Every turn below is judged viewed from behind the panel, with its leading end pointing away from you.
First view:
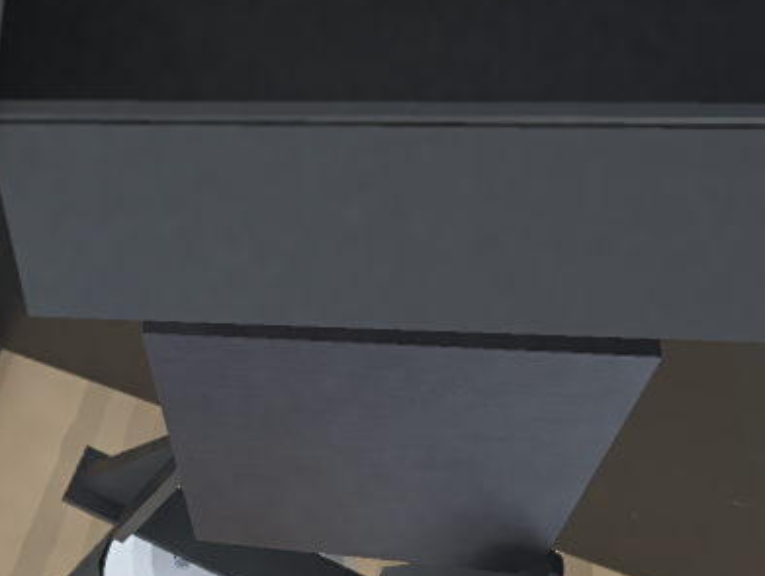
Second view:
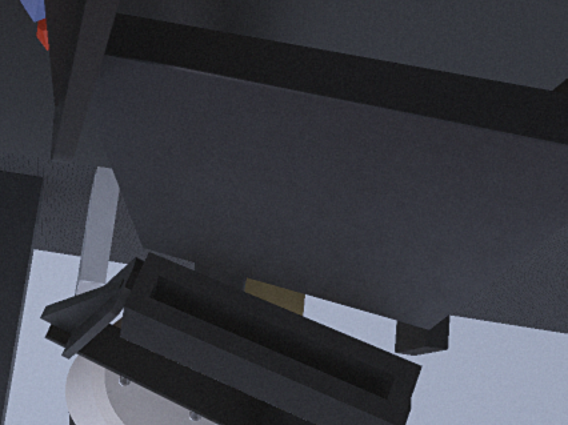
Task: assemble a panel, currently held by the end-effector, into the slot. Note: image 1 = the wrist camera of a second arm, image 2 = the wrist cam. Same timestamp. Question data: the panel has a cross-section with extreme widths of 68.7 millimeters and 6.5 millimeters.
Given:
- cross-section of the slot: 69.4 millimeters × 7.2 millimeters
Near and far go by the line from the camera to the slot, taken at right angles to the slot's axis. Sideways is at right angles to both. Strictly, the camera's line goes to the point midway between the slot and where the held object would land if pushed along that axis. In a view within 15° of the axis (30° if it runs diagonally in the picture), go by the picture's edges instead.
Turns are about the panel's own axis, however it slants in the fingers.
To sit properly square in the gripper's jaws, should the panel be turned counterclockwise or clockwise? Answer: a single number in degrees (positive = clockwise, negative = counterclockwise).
-15
